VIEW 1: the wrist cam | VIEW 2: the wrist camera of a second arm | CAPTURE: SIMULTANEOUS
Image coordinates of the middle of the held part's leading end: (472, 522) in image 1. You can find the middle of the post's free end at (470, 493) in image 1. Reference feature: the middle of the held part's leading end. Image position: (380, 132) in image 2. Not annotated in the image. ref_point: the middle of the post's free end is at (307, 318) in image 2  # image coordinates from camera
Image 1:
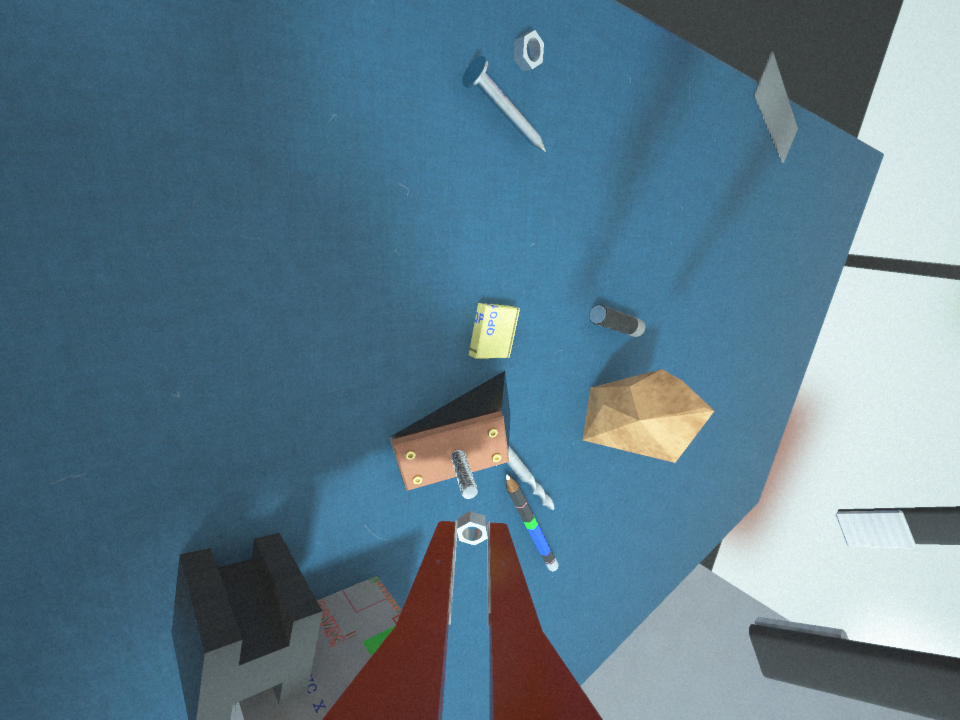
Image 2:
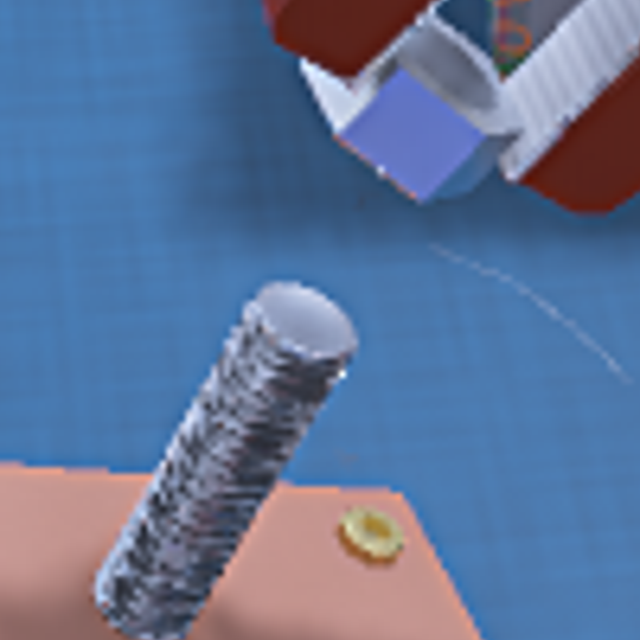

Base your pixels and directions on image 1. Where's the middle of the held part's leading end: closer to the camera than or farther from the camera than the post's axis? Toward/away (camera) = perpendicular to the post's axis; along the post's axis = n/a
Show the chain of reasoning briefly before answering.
Image 1: leading end at (472, 522), post at (470, 493)
Image 2: leading end at (380, 132), post at (307, 318)
Let g be the gap along the axis, d the offset away from image 1's camera, and s the offset to the right in image 1
s ≈ -2.1 mm
In image 1 it looks 9.4 mm out along the axis: 0.72 g + 0.69 d + 0.01 s = 9.4
In image 2 it looks -1.4 mm across the axis (right is positive): -0.7 d - 0.72 s = -1.4
Solving: g = 9.1 mm, d = 4.2 mm
So: farther
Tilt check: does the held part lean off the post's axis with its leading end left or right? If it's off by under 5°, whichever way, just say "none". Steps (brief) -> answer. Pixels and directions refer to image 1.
Leading end at (472, 522)
10 mm back along its center line: (471, 545)
If it were straight, that would be at (479, 545)
The difference has a component of 7.7 px left
At about 3.11 px/mm, that's 7.7 / 3.11 = 2.5 mm
Its back end leans asin(2.5 / 10) = 14° that way, so its leading end points right
So: right
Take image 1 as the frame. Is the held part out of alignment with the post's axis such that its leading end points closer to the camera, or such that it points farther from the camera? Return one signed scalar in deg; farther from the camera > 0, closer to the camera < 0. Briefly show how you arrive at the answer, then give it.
Leading end at (472, 522)
10 mm back along its center line: (471, 545)
If it were straight, that would be at (479, 545)
The difference has a component of 1.4 px closer to the camera
At about 2.02 px/mm, that's 1.4 / 2.02 = 0.7 mm
Its back end leans asin(0.7 / 10) = 4° that way, so its leading end points farther from the camera
So: 4
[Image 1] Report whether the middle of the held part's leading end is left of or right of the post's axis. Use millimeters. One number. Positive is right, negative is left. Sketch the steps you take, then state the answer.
Leading end at (472, 522), post at (470, 493)
Gap along the axis ≈ 9.0 mm
Pushed straight on, it lands at (466, 502)
Its miss has a component of 5.9 px left
Scale that way ≈ 2.79 px/mm
Offset = 5.9 / 2.79 = 2.1 mm
So: -2.1
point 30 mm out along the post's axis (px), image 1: (492, 564)
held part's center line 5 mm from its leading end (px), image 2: (444, 64)
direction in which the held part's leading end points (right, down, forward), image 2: [-0.62, 0.70, 0.35]
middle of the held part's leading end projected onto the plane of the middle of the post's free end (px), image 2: (305, 266)
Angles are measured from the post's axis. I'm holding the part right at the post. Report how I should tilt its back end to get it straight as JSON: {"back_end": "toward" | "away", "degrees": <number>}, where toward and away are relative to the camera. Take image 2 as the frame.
{"back_end": "toward", "degrees": 7}
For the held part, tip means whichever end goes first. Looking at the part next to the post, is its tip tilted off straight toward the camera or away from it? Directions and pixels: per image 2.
Its tip is tilted off toward the camera.
